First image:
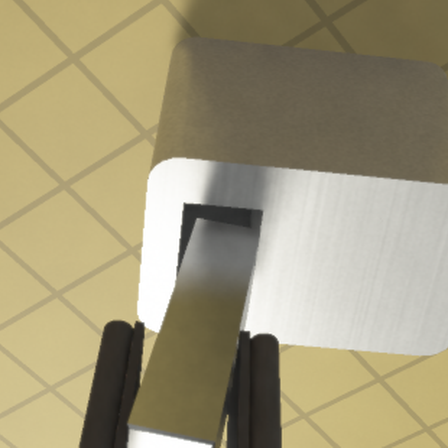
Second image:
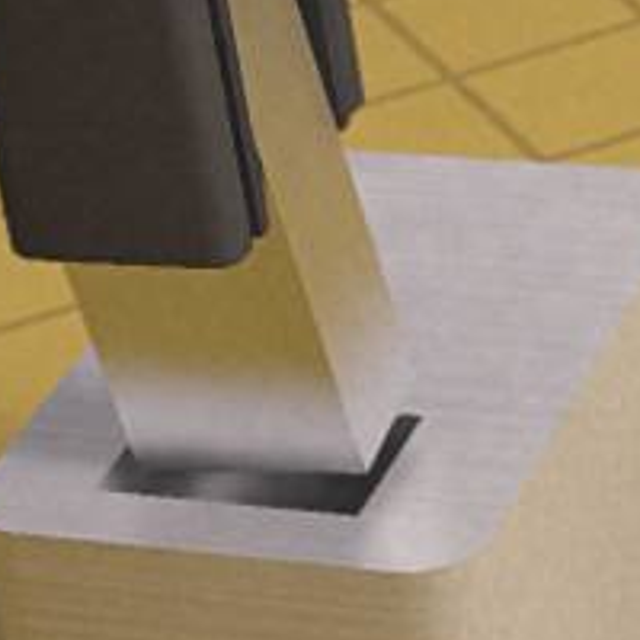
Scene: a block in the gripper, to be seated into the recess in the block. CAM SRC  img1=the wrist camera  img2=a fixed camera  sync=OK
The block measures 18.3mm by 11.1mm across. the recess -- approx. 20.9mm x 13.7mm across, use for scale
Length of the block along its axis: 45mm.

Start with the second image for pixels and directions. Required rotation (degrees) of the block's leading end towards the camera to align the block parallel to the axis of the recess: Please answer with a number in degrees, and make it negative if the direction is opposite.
+4.8

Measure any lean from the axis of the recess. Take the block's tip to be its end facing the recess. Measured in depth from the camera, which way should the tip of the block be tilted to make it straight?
Toward the camera

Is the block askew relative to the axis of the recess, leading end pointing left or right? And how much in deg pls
Right, 8.3°

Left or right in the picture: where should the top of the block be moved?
Right
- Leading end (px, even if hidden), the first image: (223, 266)
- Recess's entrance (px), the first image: (217, 252)
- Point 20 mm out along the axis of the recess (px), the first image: (211, 344)
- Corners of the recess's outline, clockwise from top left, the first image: (183, 202), (263, 210), (249, 299), (173, 293)
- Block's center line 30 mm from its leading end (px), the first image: (188, 398)
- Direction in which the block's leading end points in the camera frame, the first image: [0.13, -0.35, 0.93]
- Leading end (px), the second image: (279, 426)
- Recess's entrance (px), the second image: (259, 453)
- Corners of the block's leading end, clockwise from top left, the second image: (198, 382), (410, 383), (364, 473), (148, 470)
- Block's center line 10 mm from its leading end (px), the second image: (241, 319)
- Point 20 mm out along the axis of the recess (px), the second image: (219, 214)
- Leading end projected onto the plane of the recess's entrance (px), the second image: (282, 445)
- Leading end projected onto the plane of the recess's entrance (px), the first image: (223, 259)
